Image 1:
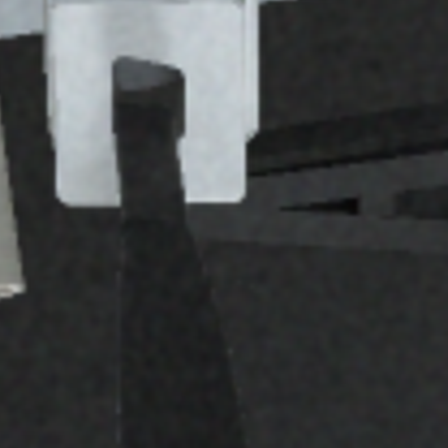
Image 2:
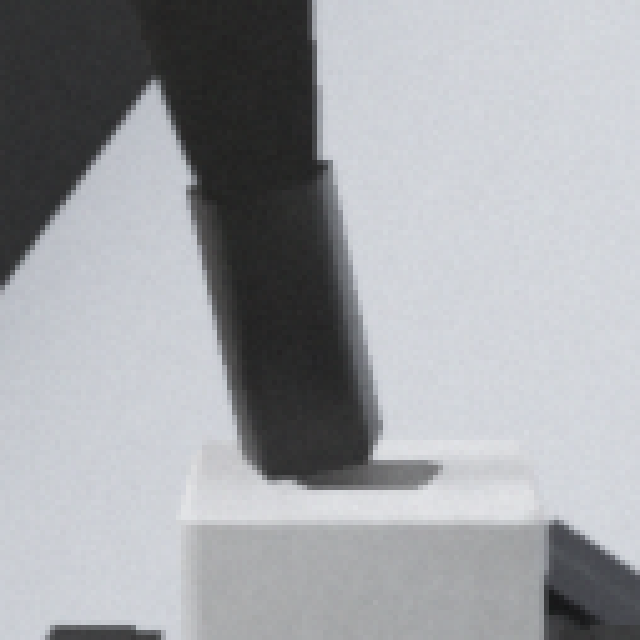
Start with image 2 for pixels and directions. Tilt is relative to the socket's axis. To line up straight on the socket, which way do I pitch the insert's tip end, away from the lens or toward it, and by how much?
Toward the lens, 5°

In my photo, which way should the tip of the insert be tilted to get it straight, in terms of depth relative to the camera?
Toward the camera

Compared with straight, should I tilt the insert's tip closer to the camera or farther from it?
Closer to the camera.

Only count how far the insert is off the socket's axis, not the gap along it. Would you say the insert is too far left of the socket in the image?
Yes

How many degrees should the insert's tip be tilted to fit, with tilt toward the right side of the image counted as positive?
-10°

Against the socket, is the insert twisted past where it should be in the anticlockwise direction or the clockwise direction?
anticlockwise
